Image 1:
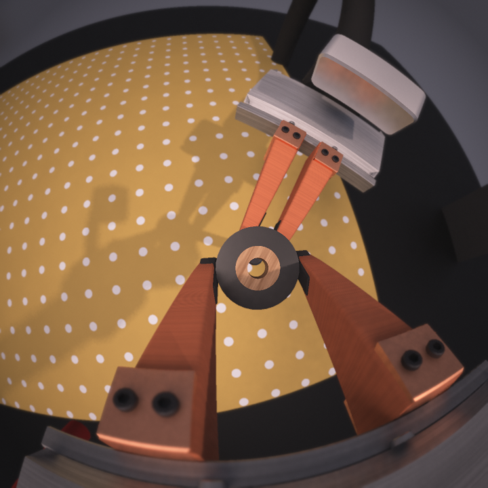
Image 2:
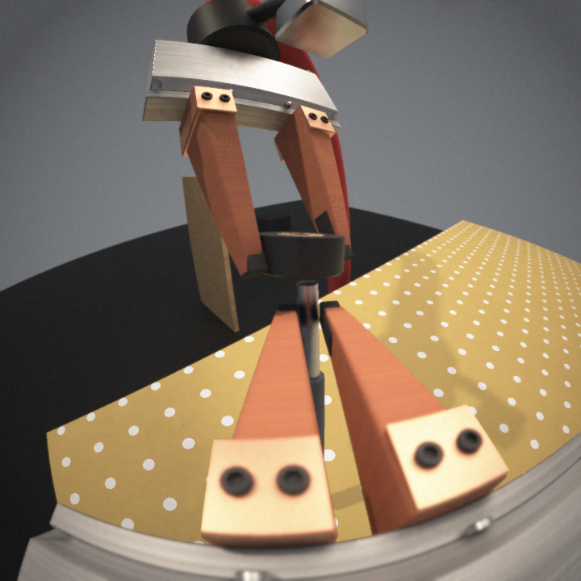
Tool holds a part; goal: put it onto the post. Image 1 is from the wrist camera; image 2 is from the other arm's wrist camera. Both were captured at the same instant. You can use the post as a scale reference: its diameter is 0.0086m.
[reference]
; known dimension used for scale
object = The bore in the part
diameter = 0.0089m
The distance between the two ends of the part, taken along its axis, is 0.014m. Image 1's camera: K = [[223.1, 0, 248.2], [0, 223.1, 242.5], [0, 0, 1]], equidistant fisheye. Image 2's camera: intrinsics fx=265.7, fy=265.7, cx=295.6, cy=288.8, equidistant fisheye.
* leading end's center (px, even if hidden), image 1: (256, 267)
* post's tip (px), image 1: (254, 257)
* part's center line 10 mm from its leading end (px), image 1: (257, 267)
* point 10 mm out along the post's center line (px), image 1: (256, 258)
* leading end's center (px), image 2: (299, 269)
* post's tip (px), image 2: (306, 281)
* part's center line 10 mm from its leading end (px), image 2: (300, 245)
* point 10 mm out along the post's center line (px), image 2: (305, 256)
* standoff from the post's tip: 4.3 mm
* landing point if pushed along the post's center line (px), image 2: (299, 280)
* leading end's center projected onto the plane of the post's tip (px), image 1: (255, 266)

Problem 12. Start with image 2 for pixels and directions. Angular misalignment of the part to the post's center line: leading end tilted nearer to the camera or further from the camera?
further

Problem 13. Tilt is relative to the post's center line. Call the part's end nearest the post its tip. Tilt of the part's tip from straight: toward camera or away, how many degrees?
Away, 3°

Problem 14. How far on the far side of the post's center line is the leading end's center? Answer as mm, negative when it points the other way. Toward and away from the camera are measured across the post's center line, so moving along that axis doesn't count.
3.9

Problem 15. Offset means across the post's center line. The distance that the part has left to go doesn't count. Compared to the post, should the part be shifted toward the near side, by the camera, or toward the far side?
Toward the near side, 3.9 mm.

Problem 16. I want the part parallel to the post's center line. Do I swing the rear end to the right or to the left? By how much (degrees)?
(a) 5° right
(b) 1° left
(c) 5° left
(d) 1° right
c

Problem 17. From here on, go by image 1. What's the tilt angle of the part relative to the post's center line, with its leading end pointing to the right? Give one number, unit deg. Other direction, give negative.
2

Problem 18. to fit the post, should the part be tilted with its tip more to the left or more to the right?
left
